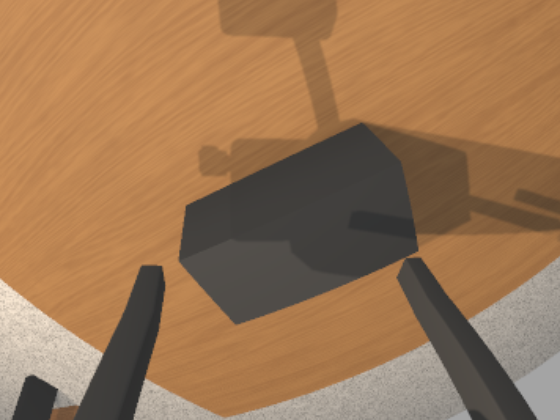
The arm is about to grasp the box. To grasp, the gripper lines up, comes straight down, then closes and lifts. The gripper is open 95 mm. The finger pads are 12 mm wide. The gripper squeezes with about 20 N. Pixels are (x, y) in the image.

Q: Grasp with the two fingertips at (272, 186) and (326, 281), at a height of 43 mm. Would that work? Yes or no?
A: Yes
